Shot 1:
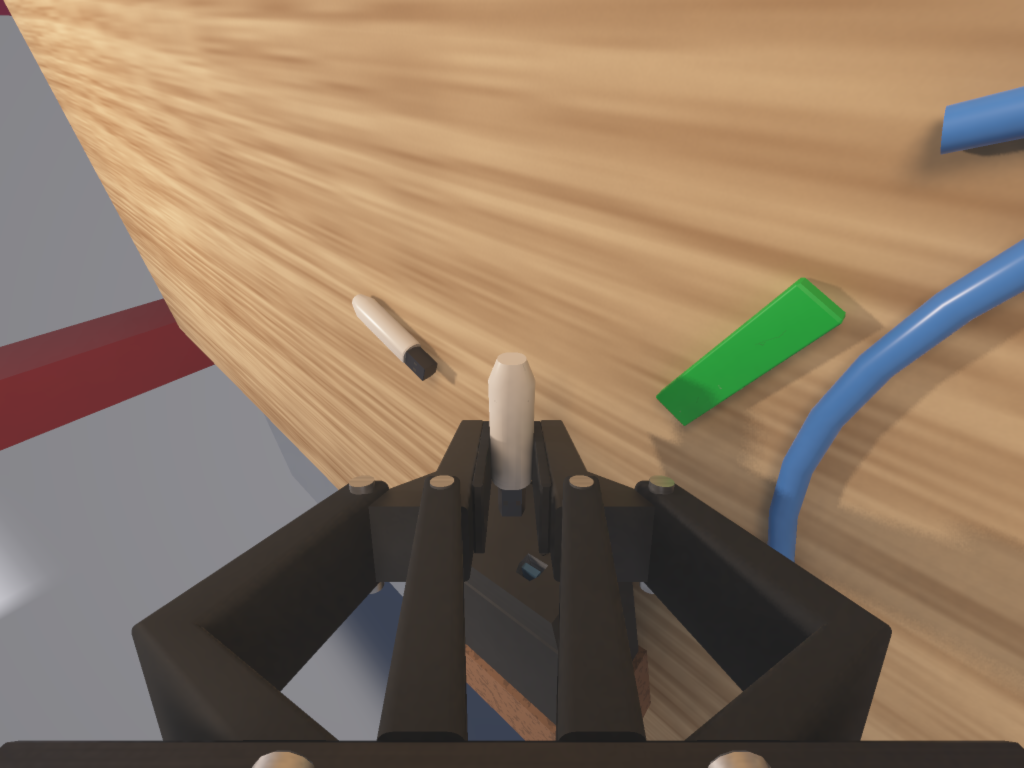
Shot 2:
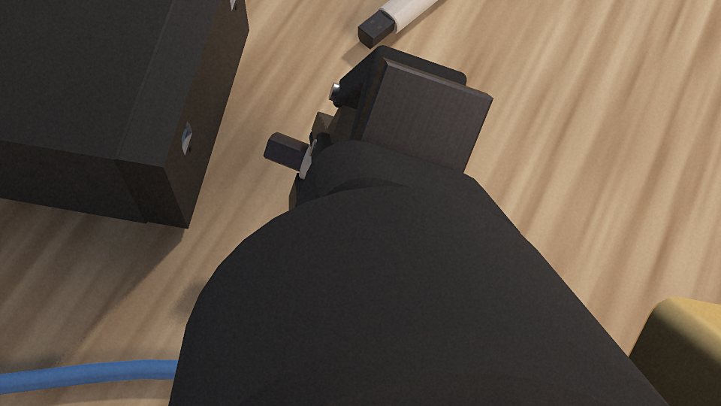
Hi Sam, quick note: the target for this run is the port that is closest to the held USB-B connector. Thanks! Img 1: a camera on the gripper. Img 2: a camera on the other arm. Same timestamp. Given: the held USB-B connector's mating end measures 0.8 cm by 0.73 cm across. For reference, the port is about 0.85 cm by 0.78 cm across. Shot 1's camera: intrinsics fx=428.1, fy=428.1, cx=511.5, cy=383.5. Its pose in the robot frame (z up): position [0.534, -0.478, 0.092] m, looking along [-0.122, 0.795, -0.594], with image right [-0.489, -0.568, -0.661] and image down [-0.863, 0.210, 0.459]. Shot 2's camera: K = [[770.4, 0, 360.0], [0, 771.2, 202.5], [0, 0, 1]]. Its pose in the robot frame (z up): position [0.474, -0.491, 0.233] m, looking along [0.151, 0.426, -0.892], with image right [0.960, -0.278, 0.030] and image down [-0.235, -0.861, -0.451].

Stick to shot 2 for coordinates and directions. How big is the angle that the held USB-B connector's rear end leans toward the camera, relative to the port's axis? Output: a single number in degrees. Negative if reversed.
2
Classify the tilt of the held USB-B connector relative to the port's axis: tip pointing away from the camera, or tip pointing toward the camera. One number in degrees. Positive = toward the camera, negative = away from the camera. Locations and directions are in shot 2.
-2
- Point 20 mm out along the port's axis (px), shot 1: [519, 522]
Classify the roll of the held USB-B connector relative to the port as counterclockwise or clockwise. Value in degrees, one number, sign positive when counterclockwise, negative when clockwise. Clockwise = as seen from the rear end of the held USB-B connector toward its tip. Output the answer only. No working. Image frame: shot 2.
42
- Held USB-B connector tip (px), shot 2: [269, 145]
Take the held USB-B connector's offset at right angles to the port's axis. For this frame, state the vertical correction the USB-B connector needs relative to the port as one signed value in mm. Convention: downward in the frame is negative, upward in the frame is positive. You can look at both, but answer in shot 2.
-1.6 mm
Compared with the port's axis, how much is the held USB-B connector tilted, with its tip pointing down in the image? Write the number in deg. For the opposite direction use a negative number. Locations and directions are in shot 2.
-12
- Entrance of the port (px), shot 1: [530, 567]
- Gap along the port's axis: 25.0 mm
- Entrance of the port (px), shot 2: [186, 137]
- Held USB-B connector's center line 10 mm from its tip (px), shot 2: [299, 157]
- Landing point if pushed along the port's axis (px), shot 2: [188, 131]
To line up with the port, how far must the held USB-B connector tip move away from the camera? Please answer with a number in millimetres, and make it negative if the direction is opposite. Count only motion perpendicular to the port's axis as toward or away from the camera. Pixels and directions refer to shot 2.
-1.4
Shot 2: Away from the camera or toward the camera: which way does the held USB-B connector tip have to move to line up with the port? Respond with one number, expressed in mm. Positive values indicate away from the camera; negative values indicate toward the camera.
-1.4
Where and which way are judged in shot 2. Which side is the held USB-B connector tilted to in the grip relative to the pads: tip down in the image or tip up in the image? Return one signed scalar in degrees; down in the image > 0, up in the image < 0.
0
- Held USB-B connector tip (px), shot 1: [511, 507]
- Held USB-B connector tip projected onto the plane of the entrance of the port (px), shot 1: [526, 563]
